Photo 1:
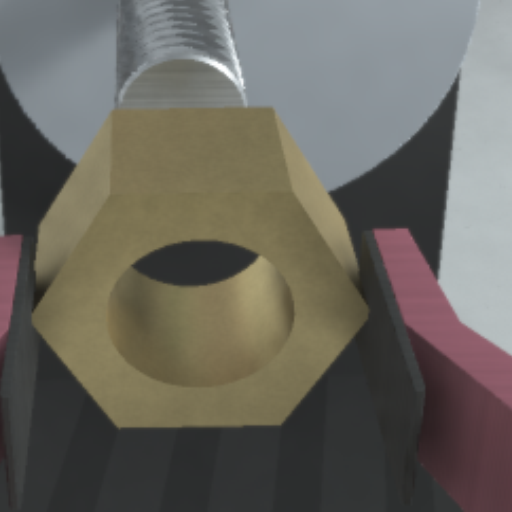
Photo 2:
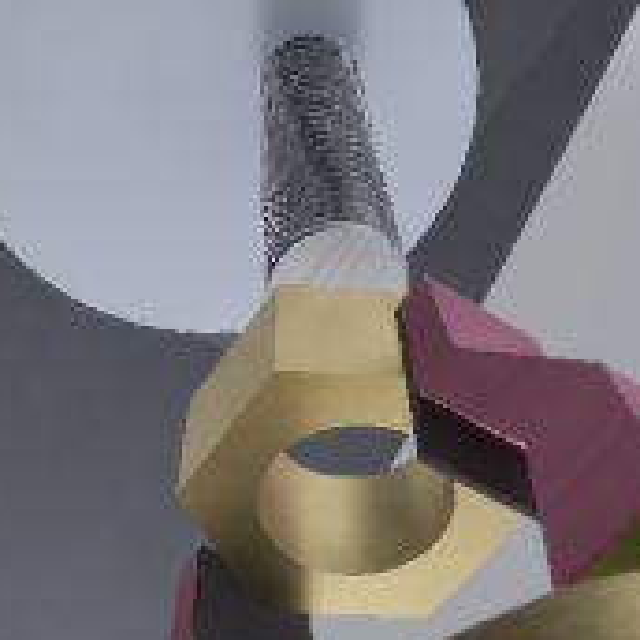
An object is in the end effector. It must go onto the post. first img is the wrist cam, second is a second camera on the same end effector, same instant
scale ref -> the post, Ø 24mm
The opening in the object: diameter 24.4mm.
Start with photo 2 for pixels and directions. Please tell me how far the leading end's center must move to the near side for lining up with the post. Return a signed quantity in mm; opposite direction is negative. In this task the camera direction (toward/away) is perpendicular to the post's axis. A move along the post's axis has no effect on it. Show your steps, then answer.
Photo 2: leading end at (351, 408), post at (337, 289)
Photo 1: leading end at (191, 220), post at (182, 115)
Let g be the gap along the axis, d the offset away from photo 2's camera, and s the offset to the right in photo 2
s ≈ -0.1 mm
In photo 2 it looks 16.5 mm out along the axis: 0.52 g + 0.86 d = 16.5
In photo 1 it looks 15.3 mm out along the axis: 0.47 g - 0.52 d - 0.71 s = 15.3
Solving: g = 32.1 mm, d = -0.2 mm
Answer: -0.2
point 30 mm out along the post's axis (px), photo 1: (190, 212)
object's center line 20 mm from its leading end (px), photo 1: (200, 314)
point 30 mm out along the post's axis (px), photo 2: (351, 400)
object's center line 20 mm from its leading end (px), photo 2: (357, 502)
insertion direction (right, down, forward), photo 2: [-0.02, -0.42, 0.91]
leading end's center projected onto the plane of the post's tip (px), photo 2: (336, 289)
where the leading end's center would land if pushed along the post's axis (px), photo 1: (182, 116)

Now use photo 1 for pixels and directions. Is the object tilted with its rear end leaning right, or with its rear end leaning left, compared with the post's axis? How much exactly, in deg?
0 degrees
